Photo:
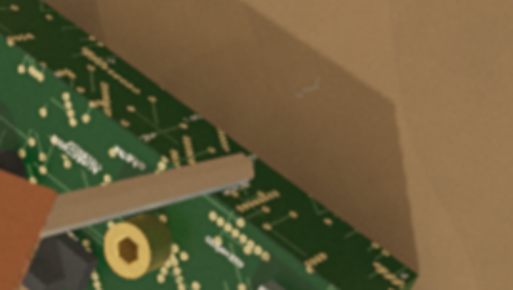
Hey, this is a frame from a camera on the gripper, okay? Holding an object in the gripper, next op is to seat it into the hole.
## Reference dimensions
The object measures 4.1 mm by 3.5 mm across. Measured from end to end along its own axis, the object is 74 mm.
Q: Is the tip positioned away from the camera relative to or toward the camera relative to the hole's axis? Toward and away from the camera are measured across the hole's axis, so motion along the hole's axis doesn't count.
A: toward
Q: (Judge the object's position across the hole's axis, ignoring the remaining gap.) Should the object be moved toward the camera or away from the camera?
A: away from the camera
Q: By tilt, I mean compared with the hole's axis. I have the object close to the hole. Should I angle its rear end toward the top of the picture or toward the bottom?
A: Bottom
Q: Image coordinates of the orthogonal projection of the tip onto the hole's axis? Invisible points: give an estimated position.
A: [98, 262]
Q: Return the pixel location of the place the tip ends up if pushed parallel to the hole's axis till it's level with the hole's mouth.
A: [269, 158]
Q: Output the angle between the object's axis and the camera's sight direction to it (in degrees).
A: 37.7°
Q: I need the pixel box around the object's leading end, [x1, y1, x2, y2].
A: [232, 153, 254, 183]
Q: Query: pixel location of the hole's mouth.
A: [126, 250]
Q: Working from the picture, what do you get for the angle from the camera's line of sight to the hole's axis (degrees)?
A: 41.5°
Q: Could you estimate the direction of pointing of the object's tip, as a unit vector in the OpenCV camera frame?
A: [0.55, -0.12, 0.82]
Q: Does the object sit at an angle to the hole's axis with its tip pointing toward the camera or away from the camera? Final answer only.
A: toward
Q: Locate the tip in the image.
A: [243, 168]
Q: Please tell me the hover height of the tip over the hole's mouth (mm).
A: 7 mm
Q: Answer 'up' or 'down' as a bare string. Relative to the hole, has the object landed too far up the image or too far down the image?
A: up
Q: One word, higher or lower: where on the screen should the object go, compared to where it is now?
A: lower
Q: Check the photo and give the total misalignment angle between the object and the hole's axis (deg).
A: 5.0°
